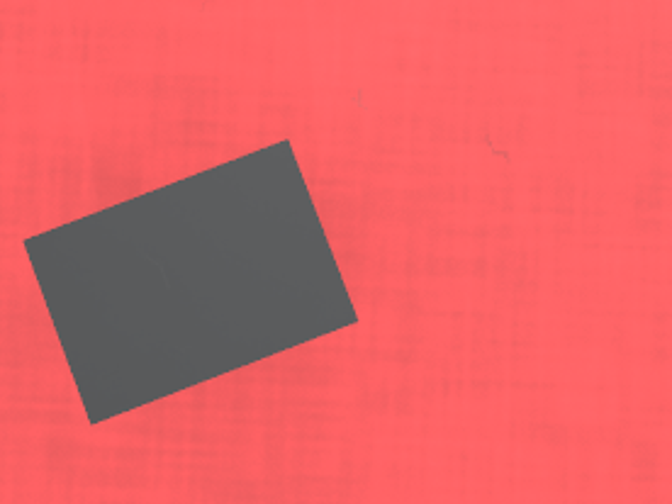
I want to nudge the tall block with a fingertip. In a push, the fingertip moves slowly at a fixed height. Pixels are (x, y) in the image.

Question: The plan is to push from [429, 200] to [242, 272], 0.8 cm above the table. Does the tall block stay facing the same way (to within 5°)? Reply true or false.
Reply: true
